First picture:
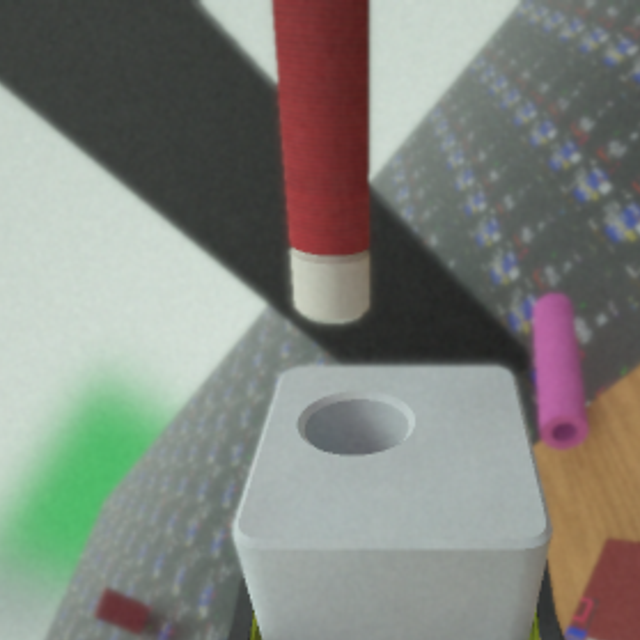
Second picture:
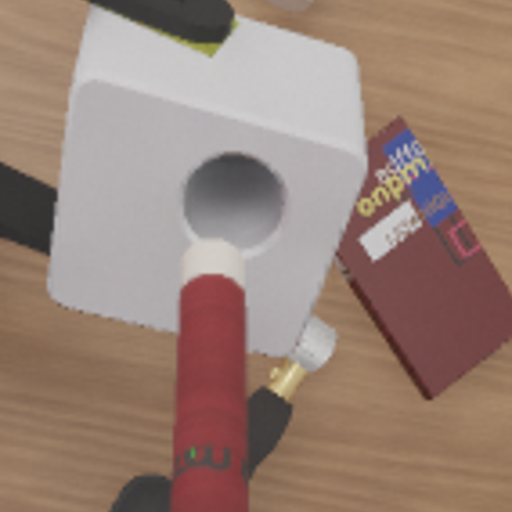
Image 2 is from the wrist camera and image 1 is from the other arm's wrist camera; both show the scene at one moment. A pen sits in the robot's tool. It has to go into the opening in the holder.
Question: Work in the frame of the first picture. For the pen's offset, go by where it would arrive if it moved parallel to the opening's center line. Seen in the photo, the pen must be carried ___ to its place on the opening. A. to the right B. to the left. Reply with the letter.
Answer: A
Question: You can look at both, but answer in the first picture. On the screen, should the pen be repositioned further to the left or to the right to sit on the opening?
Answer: It should be repositioned further to the right.
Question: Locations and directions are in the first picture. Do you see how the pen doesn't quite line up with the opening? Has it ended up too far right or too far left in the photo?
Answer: It's ended up too far left.
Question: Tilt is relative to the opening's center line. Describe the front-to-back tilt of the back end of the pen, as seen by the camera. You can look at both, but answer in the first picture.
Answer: Leaning away from the camera
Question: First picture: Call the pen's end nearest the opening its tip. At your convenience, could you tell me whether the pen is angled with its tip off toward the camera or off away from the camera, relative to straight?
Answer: Toward
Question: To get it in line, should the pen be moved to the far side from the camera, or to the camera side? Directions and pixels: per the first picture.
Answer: To the far side from the camera, 3.0 mm.
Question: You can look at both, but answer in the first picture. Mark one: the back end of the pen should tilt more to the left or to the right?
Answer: left
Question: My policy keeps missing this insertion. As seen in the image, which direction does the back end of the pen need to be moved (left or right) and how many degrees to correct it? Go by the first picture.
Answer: Left, 3 degrees
